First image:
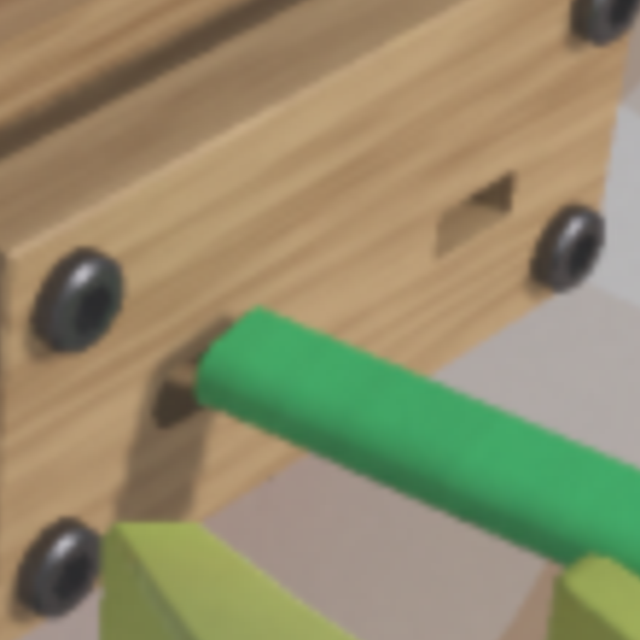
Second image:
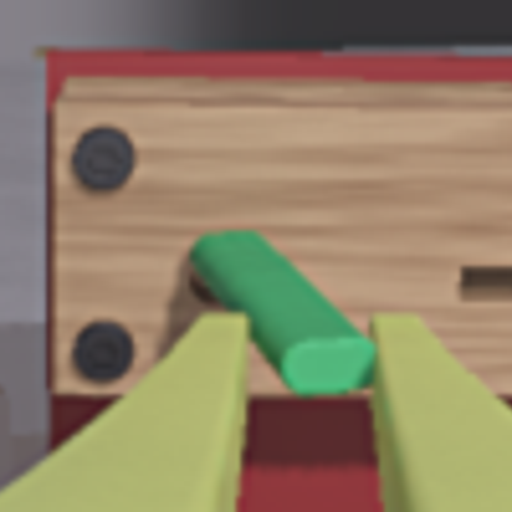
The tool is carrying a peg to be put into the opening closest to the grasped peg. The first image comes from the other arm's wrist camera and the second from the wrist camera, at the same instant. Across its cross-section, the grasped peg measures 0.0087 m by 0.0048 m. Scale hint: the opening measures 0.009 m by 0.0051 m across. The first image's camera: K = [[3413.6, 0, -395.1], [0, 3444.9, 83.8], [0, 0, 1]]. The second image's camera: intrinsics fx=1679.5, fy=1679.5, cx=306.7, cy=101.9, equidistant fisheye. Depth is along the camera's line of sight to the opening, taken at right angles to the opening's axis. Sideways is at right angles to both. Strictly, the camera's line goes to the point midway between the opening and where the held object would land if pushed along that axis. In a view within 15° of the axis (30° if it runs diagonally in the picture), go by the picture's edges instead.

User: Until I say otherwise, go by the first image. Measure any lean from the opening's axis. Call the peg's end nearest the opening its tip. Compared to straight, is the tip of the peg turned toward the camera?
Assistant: Yes
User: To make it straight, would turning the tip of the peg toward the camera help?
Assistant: No
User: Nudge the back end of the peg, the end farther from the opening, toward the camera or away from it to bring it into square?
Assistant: Toward the camera
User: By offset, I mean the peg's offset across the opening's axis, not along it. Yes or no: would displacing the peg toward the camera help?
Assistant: No
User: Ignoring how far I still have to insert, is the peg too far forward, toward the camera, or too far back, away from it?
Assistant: It's too far forward.
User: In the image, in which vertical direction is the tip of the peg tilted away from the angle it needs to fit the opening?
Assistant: Down
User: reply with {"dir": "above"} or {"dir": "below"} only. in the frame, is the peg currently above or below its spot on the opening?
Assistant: {"dir": "above"}
